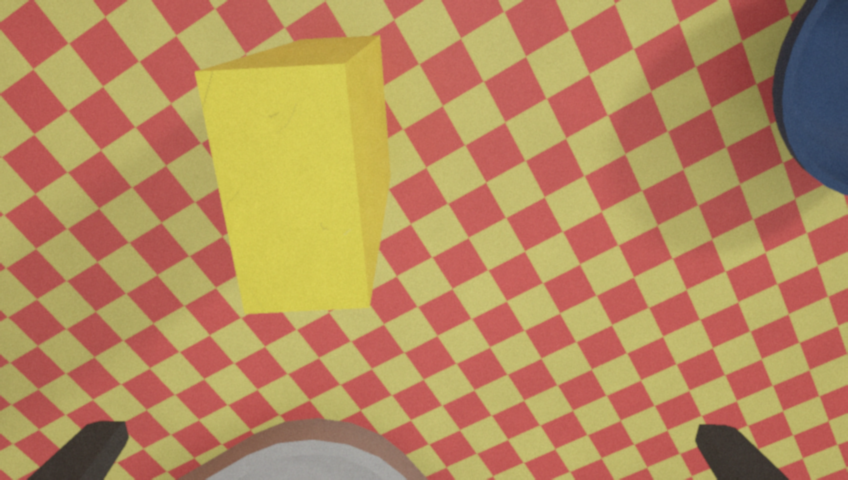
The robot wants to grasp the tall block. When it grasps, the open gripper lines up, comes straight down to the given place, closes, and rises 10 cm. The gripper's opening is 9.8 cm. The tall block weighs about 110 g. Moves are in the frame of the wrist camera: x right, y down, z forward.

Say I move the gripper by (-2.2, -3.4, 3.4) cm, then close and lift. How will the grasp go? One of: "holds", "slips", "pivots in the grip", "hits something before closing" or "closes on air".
holds

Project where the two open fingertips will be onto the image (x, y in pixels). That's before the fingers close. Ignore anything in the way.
(110, 234) and (529, 239)

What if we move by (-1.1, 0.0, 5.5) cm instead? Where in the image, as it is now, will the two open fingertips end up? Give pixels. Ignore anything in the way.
(194, 359) and (555, 362)

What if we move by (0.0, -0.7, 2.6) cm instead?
(192, 355) and (637, 358)

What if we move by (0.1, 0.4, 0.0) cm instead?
(134, 453) and (703, 456)

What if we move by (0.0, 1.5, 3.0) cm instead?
(198, 449) and (631, 451)

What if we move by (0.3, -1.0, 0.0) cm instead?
(145, 371) and (714, 375)
